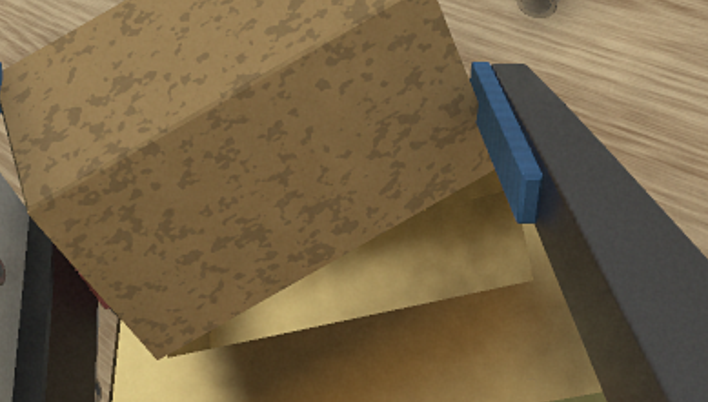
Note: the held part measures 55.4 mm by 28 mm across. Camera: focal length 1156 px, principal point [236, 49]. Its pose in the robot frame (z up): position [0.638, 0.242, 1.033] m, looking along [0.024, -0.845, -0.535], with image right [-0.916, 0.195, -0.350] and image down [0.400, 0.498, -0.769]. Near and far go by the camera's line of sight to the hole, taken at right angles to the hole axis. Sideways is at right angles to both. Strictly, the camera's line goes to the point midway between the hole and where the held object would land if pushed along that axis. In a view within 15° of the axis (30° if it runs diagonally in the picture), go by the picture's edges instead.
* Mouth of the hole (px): [337, 241]
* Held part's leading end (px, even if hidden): [295, 198]
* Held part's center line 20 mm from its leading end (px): [244, 114]
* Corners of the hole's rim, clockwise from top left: [178, 209], [502, 128], [533, 280], [167, 358]
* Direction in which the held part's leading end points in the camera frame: [0.39, 0.66, 0.64]
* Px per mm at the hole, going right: 6.5

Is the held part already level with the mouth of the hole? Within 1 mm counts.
No
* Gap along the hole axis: 11.8 mm
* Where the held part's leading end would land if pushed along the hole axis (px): [322, 243]

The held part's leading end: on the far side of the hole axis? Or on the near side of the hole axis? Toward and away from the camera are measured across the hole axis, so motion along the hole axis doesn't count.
Far side

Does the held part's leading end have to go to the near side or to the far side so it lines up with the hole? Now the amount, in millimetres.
Near side, 1.2 mm

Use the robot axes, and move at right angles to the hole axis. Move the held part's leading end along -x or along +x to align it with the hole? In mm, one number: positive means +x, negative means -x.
-2.3

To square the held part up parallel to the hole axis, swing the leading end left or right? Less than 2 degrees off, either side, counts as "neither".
neither

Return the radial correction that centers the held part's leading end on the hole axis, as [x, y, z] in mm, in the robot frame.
[-2.3, 1.0, 0.0]

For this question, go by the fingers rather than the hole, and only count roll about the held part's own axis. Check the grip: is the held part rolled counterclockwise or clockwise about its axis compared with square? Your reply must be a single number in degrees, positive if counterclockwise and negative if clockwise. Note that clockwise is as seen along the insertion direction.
20

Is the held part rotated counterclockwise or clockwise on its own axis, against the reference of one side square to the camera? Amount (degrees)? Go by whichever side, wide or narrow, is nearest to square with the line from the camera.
Clockwise, 3 degrees

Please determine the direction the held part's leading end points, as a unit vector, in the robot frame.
[-0.07, -0.14, -0.99]

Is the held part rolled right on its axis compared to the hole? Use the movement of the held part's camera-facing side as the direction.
Yes
